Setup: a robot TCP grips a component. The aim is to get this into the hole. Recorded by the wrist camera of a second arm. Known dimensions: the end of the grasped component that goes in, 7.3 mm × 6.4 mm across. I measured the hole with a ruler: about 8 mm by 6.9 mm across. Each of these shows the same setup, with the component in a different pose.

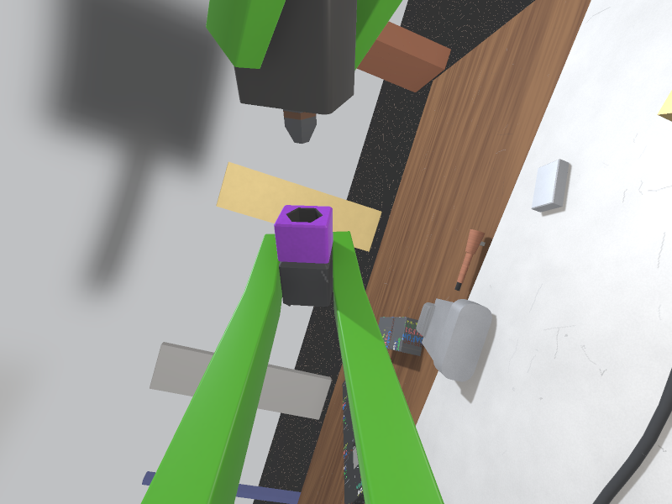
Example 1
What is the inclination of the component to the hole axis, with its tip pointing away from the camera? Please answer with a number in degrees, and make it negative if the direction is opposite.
+8
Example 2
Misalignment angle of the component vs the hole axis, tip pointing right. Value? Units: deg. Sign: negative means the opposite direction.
0
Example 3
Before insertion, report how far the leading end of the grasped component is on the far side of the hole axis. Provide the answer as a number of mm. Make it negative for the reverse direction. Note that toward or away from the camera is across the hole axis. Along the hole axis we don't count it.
+2.7
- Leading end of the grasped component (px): (301, 140)

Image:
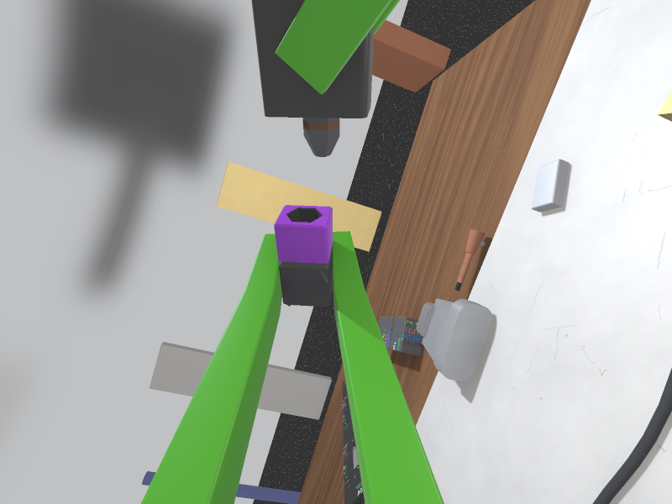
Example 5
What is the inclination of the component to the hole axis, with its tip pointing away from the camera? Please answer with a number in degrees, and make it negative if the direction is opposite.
0
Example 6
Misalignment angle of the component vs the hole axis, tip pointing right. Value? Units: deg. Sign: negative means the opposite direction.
0
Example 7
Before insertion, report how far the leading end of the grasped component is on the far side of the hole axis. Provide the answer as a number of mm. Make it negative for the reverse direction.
-0.5
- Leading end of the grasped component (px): (322, 154)

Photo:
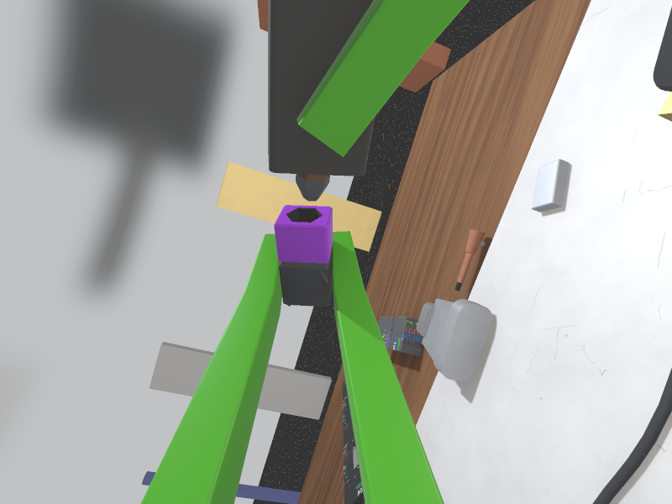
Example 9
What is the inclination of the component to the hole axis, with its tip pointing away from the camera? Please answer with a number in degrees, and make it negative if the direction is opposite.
+4
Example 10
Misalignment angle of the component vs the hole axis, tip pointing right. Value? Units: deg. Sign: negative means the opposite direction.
-7
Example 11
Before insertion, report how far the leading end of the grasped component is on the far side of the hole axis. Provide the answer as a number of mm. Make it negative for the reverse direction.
-0.4
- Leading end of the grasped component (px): (311, 197)

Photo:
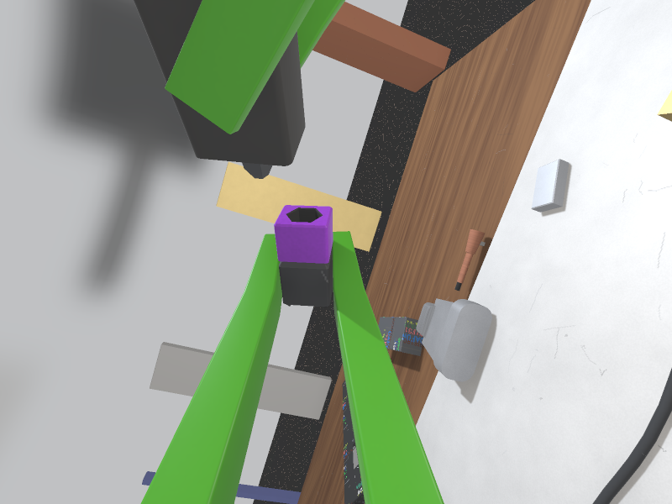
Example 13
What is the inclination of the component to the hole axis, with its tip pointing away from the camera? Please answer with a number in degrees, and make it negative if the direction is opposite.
+20
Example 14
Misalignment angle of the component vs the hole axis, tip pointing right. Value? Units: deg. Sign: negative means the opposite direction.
+3
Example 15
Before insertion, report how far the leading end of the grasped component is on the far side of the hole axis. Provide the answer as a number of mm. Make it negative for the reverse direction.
+2.2
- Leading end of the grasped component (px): (260, 174)

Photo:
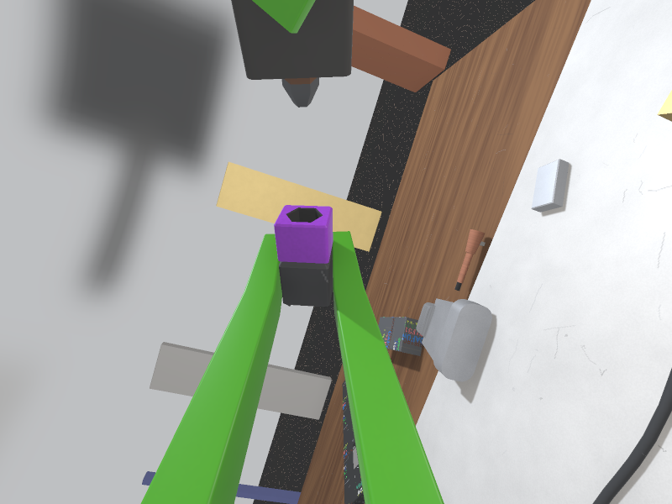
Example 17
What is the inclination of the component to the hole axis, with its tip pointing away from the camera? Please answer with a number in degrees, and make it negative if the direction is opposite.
+20
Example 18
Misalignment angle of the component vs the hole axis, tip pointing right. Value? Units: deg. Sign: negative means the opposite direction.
+1
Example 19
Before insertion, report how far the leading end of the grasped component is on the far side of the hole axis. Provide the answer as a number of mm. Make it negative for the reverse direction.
+6.2
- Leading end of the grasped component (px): (302, 103)

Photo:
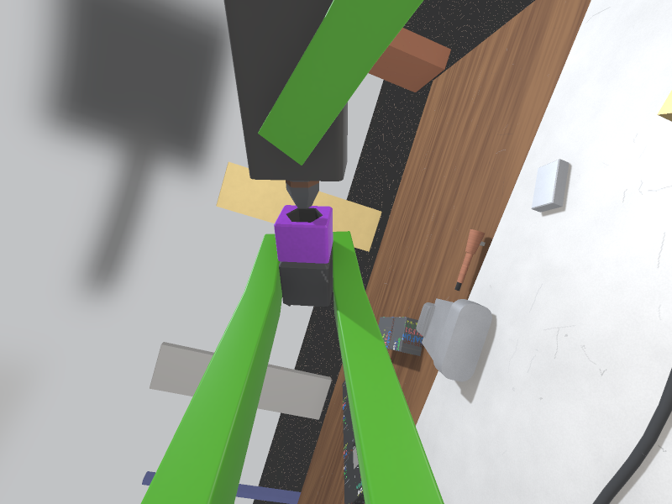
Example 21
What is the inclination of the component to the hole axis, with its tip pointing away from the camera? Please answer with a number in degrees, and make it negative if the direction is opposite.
0
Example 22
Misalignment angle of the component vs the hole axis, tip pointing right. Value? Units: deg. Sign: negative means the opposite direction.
0
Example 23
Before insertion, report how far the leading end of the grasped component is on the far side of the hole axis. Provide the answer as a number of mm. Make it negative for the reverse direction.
0.0
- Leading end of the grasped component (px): (303, 205)

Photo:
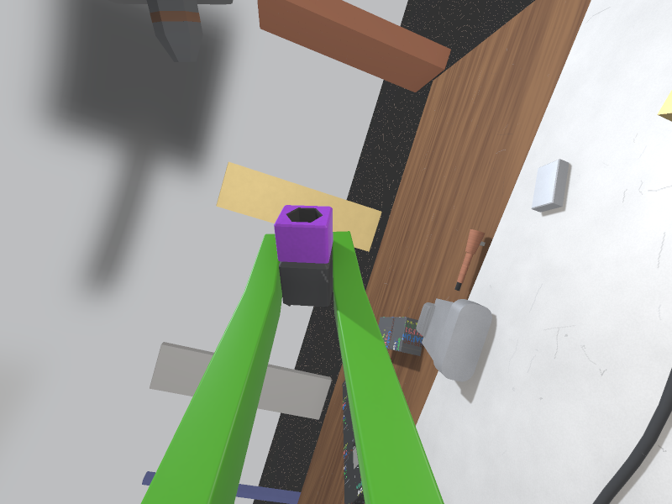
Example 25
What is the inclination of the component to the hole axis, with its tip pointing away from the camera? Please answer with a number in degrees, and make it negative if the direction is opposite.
-1
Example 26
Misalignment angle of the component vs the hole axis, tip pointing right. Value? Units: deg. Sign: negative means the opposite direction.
0
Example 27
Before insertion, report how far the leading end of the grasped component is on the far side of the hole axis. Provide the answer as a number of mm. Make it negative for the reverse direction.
-0.1
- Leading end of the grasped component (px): (185, 61)

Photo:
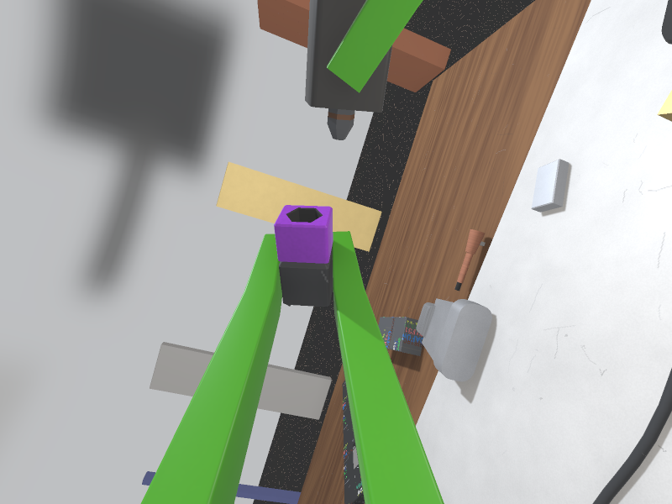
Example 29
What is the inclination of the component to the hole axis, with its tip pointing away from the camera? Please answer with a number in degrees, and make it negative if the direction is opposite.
-2
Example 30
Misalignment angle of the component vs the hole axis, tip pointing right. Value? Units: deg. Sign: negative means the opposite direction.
-6
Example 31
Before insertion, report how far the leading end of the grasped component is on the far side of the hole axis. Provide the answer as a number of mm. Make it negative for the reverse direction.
+26.5
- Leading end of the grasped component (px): (338, 138)
